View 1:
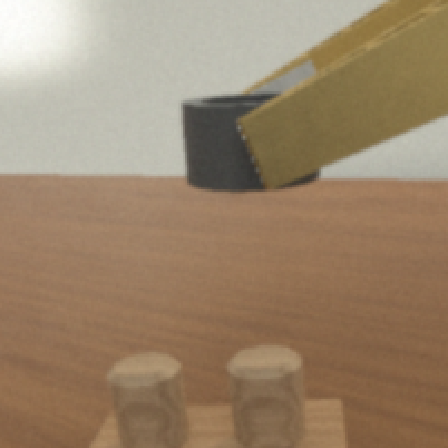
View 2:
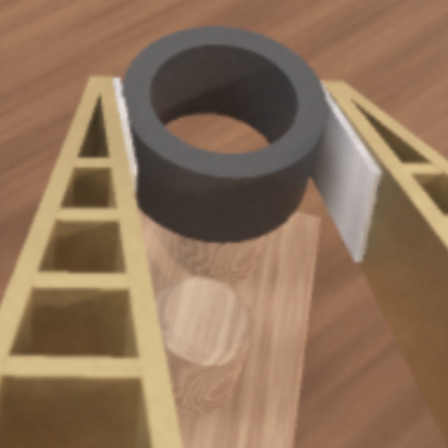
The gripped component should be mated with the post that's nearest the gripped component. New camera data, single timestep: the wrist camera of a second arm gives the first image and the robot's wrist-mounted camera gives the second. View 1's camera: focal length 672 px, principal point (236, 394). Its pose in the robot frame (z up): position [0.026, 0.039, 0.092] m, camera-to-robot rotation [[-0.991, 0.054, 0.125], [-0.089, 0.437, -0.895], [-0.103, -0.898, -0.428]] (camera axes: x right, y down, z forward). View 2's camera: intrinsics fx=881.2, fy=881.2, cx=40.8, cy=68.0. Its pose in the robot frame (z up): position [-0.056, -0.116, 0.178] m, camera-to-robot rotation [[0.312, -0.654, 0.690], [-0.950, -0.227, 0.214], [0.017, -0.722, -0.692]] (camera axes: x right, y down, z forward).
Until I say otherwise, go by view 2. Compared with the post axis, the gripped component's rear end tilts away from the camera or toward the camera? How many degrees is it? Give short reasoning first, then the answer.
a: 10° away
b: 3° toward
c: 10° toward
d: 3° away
Lower end at (211, 164)
10 mm back along its center line: (218, 123)
If it were straight, that would be at (221, 121)
The difference has a component of 2.7 px toward the camera
At about 4.79 px/mm, that's 2.7 / 4.79 = 0.6 mm
Its rear end leans asin(0.6 / 10) = 3° that way, so its lower end points away from the camera
Final answer: b
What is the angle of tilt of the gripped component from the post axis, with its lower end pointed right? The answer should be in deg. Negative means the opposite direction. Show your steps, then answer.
Lower end at (211, 164)
10 mm back along its center line: (218, 123)
If it were straight, that would be at (221, 121)
The difference has a component of 2.5 px left
At about 6.83 px/mm, that's 2.5 / 6.83 = 0.4 mm
Its rear end leans asin(0.4 / 10) = 2° that way, so its lower end points right
Final answer: 2
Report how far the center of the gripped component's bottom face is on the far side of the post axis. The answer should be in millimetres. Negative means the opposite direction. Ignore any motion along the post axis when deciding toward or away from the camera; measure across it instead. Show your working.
View 2: lower end at (211, 164), post at (205, 313)
View 1: lower end at (253, 178), post at (263, 356)
Let g be the gap along the axis, d the offset away from view 2's camera, and s the offset to the right in view 2
s ≈ -5.1 mm
In view 2 it looks 22.2 mm out along the axis: 0.54 g + 0.84 d + 0.02 s = 22.2
In view 1 it looks 39.2 mm out along the axis: 0.92 g + 0.04 d + 0.38 s = 39.2
Solving: g = 44.8 mm, d = -2.3 mm
Final answer: -2.3
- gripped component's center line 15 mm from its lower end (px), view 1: (250, 104)
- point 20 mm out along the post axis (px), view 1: (256, 280)
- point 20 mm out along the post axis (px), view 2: (221, 254)
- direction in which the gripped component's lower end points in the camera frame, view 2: [0.04, 0.69, 0.72]
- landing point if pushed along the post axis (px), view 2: (176, 314)
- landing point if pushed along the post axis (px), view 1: (269, 363)
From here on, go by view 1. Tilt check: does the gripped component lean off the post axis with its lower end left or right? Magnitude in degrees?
left, 3°
